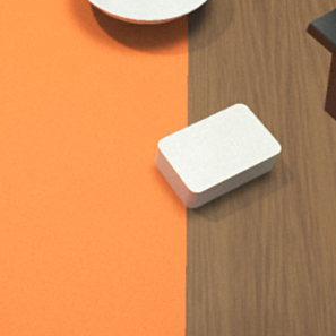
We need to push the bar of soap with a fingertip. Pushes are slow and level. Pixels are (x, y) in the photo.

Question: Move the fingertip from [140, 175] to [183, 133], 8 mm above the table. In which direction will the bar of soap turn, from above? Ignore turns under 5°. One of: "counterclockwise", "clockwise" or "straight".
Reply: clockwise
